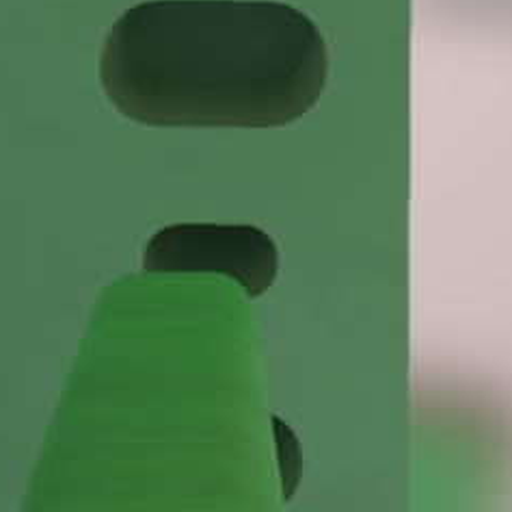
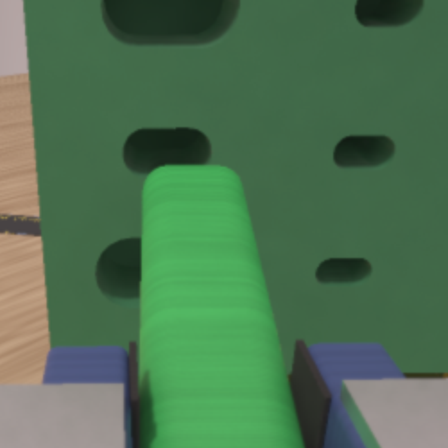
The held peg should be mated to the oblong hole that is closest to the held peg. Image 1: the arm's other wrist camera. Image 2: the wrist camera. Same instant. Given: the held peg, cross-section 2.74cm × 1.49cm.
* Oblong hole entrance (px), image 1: (210, 261)
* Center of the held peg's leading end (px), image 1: (173, 319)
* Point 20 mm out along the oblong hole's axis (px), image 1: (207, 312)
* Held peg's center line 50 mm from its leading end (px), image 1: (155, 486)
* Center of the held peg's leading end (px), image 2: (192, 191)
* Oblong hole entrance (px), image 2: (167, 153)
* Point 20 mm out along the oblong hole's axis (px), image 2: (171, 170)
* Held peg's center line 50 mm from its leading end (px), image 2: (203, 292)
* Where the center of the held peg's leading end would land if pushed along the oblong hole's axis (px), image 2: (184, 163)
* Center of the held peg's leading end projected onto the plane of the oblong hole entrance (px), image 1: (184, 245)
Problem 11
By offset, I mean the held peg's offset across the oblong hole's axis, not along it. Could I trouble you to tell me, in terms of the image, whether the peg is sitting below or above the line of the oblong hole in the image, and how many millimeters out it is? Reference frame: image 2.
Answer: Below, 3.3 mm
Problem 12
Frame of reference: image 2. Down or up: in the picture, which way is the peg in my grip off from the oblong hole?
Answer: down
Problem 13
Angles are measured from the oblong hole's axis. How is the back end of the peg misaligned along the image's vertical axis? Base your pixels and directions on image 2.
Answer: Tilted down
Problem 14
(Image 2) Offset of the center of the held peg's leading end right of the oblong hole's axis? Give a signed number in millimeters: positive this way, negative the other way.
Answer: 5.4
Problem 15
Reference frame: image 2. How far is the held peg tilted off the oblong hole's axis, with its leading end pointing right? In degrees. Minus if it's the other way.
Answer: 2
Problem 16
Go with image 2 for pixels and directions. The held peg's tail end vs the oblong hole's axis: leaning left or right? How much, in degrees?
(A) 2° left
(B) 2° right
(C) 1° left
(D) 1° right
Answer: A
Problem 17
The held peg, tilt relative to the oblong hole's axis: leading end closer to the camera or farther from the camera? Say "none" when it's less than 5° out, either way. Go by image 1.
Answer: Farther
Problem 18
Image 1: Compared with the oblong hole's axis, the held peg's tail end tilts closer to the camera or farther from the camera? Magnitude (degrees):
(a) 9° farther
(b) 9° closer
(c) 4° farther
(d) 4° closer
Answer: b
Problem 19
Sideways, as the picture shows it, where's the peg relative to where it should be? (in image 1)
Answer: Too far left
